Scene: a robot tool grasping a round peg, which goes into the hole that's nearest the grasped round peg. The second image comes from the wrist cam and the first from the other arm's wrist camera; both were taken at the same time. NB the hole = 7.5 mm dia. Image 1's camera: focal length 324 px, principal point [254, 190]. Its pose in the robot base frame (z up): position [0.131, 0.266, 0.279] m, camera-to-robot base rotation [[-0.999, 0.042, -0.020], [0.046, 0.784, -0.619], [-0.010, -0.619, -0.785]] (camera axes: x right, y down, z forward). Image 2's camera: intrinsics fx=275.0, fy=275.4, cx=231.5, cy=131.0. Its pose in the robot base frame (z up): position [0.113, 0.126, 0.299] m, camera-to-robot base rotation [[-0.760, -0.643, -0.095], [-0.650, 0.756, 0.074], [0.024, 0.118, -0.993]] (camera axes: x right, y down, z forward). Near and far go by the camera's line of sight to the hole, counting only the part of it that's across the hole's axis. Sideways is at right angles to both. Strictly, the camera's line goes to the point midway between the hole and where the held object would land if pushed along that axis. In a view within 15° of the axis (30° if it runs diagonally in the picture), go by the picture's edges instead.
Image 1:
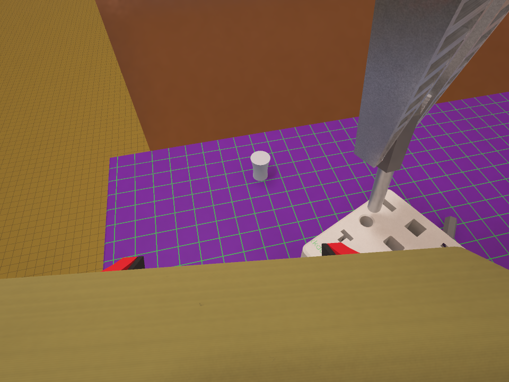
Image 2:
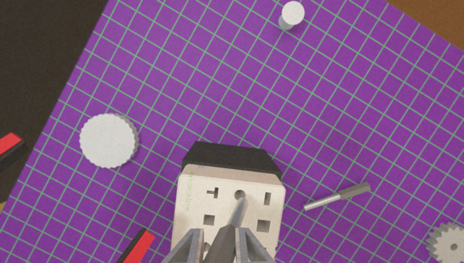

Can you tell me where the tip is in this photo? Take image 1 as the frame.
[374, 206]

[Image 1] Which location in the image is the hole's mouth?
[366, 220]

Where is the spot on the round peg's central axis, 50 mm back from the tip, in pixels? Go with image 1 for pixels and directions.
[391, 150]

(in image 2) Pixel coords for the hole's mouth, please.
[240, 195]

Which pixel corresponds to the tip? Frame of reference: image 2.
[242, 202]

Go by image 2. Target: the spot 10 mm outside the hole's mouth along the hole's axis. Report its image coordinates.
[240, 201]

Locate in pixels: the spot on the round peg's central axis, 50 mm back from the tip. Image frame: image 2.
[226, 244]

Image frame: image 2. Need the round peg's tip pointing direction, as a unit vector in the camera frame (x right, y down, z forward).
[0.19, -0.10, 0.98]

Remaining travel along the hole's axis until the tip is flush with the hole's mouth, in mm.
12.4 mm

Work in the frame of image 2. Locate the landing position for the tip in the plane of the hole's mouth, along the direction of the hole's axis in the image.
[241, 195]

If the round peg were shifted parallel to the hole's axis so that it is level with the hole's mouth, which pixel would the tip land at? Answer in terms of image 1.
[368, 219]

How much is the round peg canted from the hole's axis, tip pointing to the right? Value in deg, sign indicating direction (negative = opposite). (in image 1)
3.8

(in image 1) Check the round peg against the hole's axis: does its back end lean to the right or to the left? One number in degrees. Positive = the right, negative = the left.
-3.8

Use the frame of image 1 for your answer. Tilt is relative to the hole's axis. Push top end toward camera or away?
away

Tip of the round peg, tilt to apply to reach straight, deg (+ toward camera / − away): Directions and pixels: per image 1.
11.5°

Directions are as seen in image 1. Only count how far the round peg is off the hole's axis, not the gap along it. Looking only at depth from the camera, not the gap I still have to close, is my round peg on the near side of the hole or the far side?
It's on the far side.

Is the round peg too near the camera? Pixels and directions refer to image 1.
No

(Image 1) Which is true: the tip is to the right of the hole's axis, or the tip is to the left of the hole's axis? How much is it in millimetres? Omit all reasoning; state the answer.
right, 0.4 mm

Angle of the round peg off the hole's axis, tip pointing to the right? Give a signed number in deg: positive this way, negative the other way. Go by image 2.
11.8

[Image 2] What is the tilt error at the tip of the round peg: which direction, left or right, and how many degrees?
Right, 11.8°
